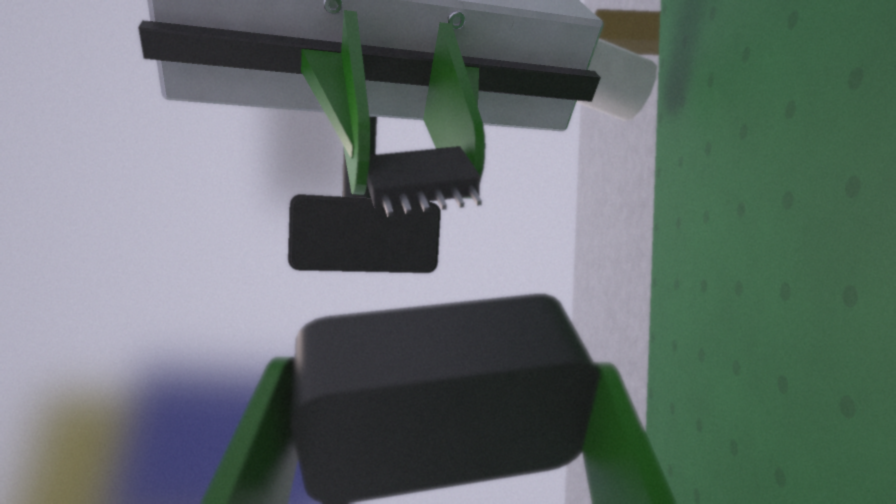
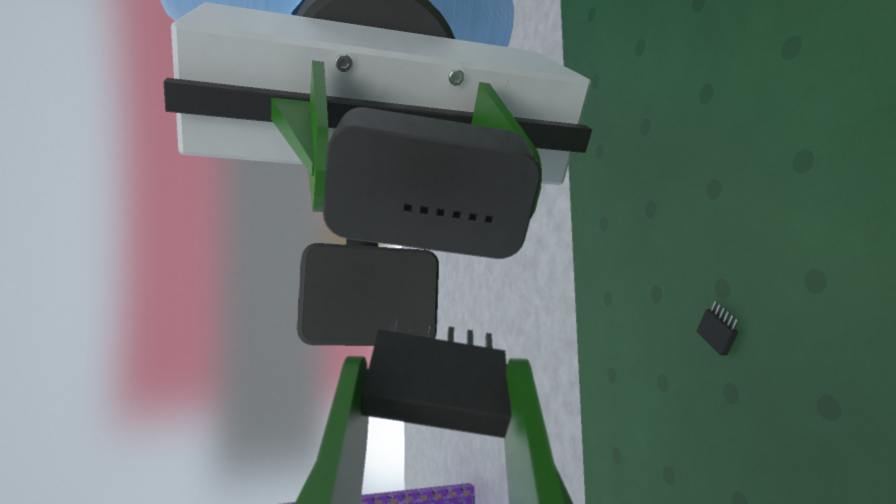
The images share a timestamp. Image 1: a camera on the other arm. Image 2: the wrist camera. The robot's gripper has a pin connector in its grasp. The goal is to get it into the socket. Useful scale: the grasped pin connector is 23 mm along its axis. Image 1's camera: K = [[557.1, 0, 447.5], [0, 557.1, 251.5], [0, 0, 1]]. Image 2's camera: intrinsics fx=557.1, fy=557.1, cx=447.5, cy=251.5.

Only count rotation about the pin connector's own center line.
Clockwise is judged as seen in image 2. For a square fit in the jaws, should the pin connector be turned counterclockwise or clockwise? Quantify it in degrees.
8.9 degrees counterclockwise
